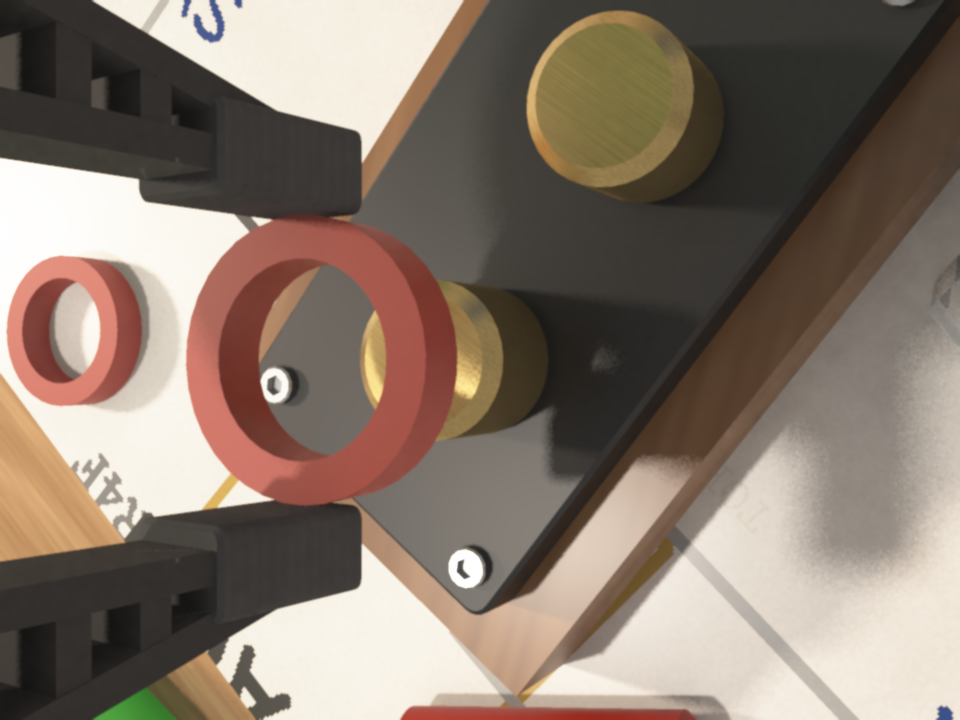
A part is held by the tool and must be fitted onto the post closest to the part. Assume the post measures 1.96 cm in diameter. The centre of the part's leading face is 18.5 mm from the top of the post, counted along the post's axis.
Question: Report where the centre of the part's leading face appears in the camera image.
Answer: (336, 359)

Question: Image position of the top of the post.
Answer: (422, 360)

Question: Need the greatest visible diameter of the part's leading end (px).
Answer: 275 px

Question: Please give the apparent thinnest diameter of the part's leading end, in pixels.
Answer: 230 px

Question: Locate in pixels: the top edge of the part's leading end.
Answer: (336, 222)

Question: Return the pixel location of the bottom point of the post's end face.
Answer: (422, 426)

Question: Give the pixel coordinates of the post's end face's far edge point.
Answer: (365, 360)

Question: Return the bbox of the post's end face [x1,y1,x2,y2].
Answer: [365, 293, 482, 426]

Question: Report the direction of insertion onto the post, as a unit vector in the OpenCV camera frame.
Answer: [0.44, 0.00, 0.90]

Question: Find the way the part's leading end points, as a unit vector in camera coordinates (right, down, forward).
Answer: [0.44, 0.00, 0.90]

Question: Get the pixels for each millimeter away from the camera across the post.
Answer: 7.4

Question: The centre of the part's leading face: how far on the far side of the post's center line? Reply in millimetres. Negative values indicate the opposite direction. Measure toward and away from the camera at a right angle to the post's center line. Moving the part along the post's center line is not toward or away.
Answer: -0.1
